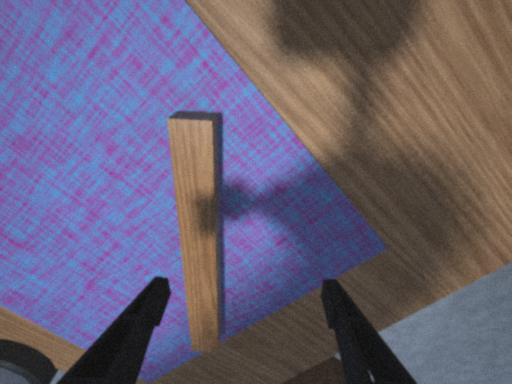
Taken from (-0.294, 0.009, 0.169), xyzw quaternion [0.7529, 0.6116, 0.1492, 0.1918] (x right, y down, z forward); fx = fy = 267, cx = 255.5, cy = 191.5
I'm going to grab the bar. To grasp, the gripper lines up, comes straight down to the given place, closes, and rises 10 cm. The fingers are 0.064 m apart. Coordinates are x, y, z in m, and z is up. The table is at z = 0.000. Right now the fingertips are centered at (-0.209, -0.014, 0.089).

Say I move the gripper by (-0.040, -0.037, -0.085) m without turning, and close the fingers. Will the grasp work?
Yes

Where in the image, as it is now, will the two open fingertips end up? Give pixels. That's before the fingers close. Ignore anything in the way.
(132, 148) and (230, 149)

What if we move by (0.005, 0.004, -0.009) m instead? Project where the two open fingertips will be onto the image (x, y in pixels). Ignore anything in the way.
(188, 277) and (328, 279)

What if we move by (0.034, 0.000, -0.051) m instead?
(211, 260) and (310, 262)
